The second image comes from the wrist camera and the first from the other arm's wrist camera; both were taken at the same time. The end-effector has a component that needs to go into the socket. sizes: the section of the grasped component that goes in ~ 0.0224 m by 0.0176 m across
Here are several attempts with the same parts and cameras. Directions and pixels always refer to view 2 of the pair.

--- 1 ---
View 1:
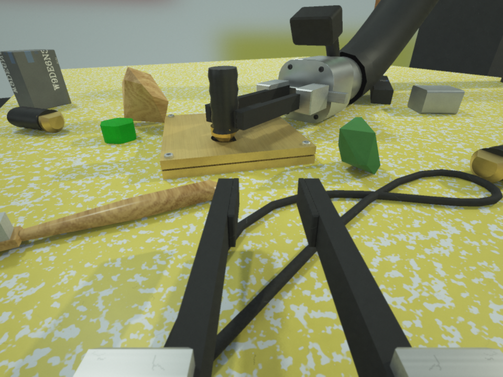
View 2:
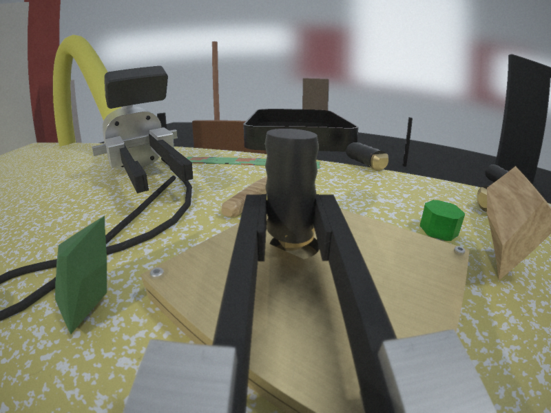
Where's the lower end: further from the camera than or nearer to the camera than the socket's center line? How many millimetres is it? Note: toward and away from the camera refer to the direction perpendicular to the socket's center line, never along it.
2 mm further
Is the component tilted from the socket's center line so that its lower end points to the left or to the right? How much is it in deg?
0 deg
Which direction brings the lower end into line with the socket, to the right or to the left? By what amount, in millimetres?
3 mm right
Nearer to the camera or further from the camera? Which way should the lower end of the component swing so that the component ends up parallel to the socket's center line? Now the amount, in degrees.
0 deg
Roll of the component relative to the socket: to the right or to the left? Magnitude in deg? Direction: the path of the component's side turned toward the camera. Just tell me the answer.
28 deg left
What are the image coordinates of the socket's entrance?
(294, 244)

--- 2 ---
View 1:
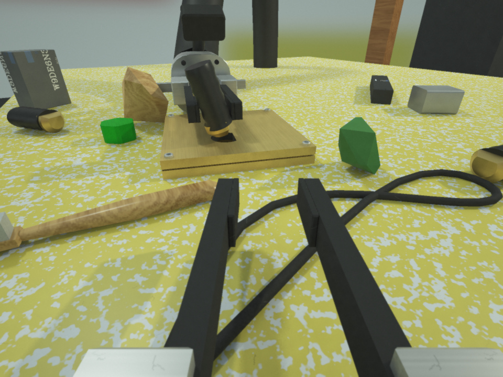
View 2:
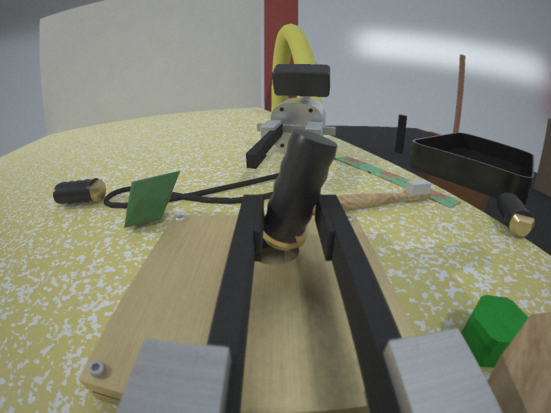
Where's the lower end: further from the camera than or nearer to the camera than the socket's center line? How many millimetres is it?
1 mm further
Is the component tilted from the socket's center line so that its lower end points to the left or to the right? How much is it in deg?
17 deg left
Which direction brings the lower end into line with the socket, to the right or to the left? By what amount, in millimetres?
2 mm left
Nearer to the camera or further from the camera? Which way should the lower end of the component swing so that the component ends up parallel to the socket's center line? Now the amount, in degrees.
1 deg further
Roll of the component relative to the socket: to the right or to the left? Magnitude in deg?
12 deg left
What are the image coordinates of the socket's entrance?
(274, 249)

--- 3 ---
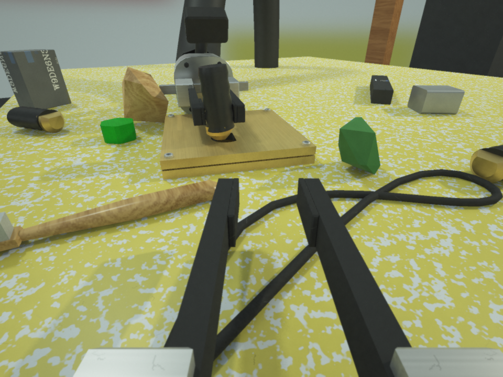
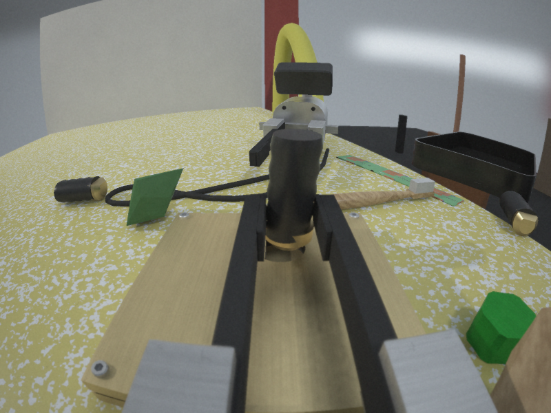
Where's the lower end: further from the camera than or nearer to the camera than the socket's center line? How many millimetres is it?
3 mm further
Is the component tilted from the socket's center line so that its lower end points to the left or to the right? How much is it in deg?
4 deg left
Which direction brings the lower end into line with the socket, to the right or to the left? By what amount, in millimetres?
3 mm left
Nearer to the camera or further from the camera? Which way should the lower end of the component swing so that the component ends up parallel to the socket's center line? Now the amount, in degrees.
1 deg nearer
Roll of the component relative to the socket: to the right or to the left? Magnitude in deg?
26 deg left
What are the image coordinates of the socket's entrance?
(280, 247)

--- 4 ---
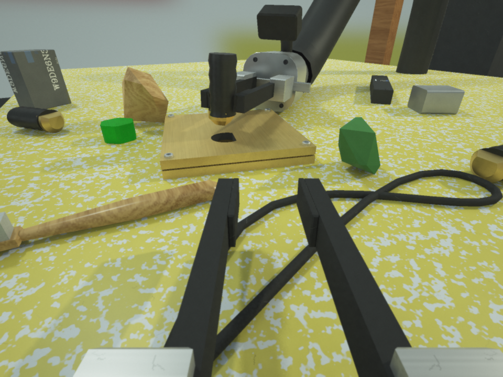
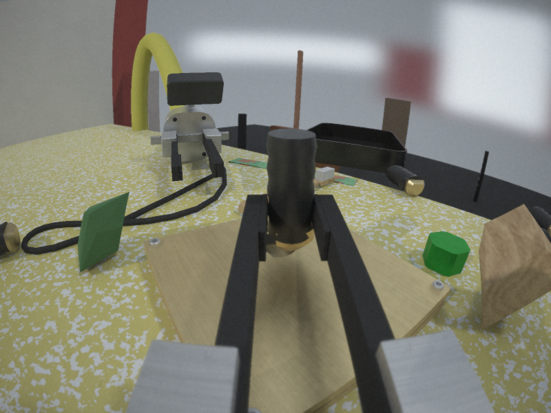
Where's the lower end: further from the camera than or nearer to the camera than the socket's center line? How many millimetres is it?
9 mm nearer
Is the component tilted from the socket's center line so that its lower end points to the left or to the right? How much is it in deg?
3 deg right
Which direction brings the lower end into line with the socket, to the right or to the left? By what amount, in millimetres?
7 mm left
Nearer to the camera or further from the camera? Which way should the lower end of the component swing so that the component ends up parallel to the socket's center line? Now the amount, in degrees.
2 deg nearer
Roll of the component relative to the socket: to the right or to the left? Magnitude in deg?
31 deg left
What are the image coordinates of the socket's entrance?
(273, 244)

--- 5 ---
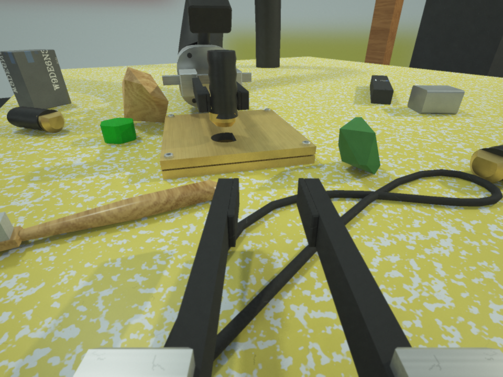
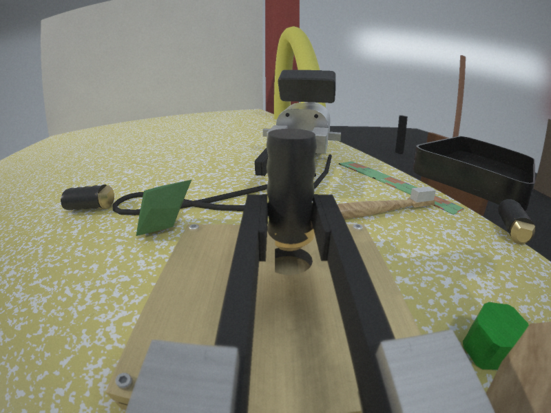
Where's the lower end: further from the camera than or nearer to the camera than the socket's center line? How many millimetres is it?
0 mm
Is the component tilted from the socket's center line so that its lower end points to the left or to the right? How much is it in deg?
0 deg
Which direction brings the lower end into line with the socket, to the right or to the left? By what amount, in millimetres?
0 mm
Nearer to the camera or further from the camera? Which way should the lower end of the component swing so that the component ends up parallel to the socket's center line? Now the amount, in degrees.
0 deg
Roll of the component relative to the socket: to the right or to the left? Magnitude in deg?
0 deg
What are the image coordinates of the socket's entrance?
(288, 259)

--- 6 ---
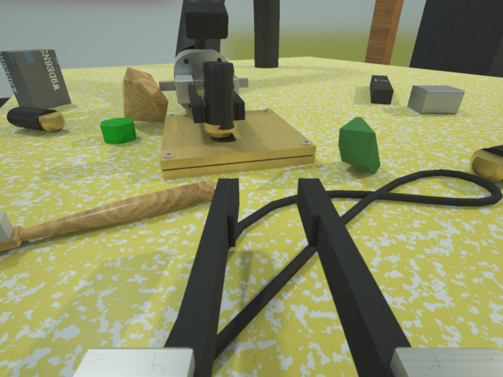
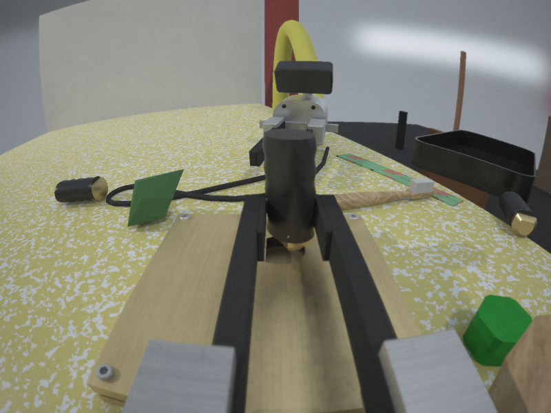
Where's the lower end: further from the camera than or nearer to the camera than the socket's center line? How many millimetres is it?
2 mm further
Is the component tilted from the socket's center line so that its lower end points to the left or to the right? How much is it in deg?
2 deg right
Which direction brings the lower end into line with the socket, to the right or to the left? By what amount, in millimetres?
5 mm left
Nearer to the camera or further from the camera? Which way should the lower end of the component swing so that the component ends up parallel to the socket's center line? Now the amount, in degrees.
0 deg
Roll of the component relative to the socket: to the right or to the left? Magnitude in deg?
27 deg right
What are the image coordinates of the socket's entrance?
(280, 249)
